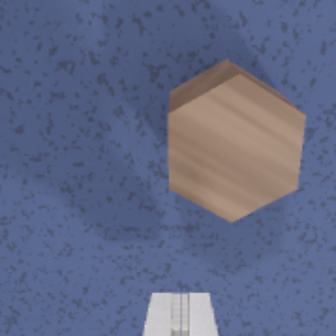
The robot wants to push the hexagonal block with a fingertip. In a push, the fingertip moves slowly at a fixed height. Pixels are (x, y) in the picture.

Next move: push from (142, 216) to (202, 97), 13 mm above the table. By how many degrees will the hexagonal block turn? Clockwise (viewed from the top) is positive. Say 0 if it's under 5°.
52
